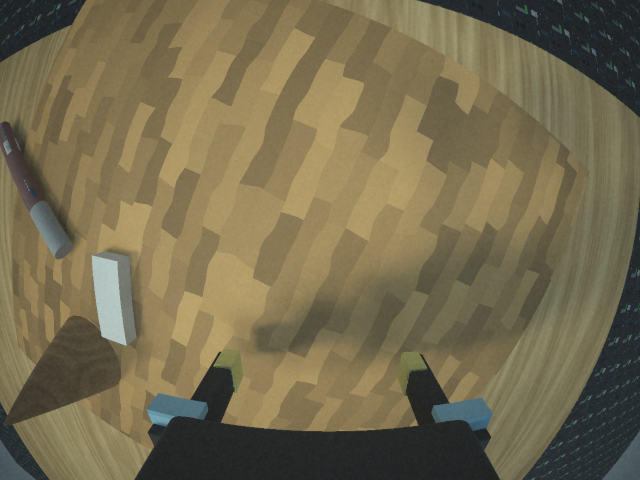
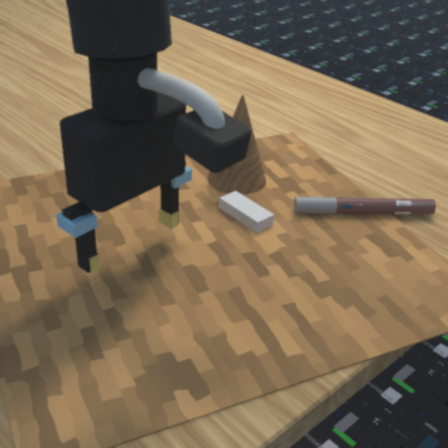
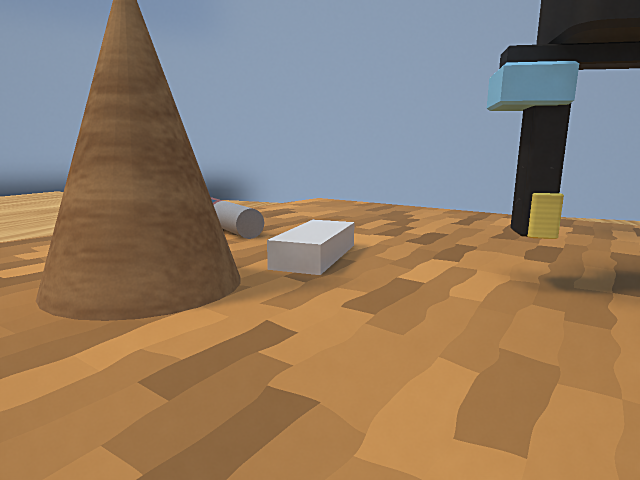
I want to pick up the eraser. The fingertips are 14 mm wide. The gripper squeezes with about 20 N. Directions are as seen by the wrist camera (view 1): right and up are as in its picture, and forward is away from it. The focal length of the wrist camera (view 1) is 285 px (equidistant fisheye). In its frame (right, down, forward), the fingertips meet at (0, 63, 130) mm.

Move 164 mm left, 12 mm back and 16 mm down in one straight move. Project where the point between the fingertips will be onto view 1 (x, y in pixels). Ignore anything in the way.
(64, 363)

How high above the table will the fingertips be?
35 mm

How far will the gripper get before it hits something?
About 109 mm
